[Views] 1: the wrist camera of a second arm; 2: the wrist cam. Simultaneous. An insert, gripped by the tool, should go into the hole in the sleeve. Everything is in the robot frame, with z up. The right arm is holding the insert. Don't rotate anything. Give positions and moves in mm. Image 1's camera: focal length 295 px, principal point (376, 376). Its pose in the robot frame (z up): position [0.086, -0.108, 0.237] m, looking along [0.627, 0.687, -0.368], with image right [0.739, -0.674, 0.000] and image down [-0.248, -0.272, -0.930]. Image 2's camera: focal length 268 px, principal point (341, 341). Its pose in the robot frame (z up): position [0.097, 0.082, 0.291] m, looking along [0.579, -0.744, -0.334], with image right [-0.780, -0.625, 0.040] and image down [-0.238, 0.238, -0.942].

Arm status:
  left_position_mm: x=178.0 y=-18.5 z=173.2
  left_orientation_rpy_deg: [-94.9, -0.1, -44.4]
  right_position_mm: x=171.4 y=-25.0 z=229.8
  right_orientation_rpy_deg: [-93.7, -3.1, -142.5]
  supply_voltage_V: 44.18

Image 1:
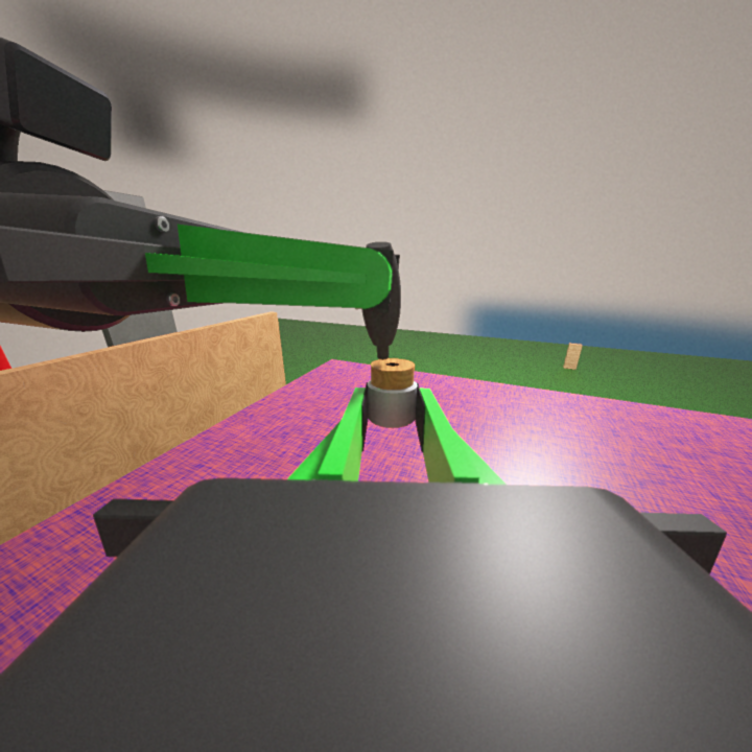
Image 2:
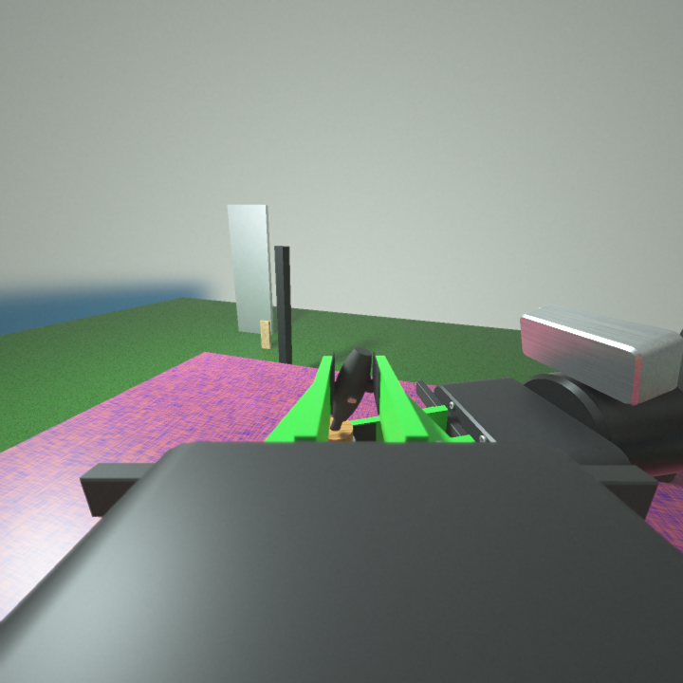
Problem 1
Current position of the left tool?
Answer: x=178.0 y=-18.5 z=173.2

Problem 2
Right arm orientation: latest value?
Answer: [-93.7, -3.1, -142.5]
